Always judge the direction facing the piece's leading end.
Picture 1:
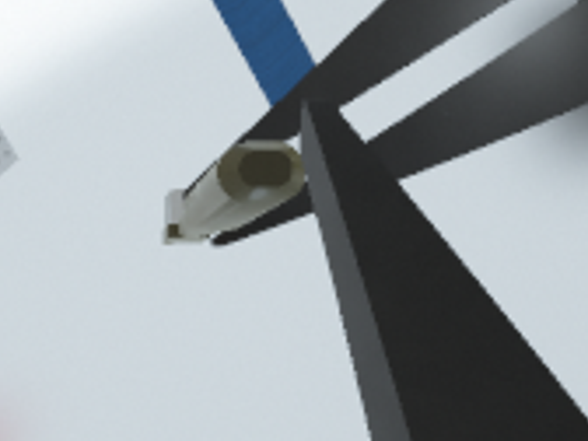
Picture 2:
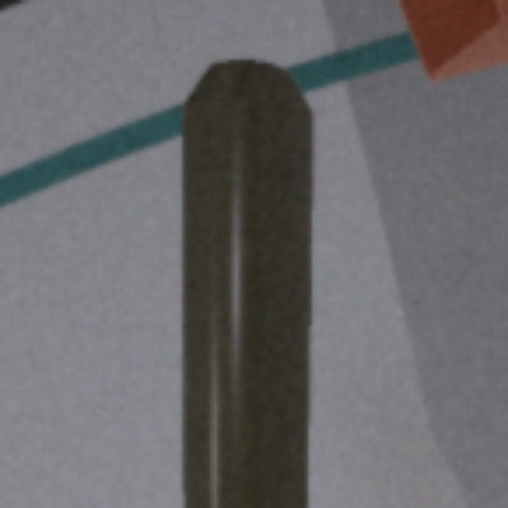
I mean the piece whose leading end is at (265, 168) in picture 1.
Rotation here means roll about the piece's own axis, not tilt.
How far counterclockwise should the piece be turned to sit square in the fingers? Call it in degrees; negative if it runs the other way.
+29
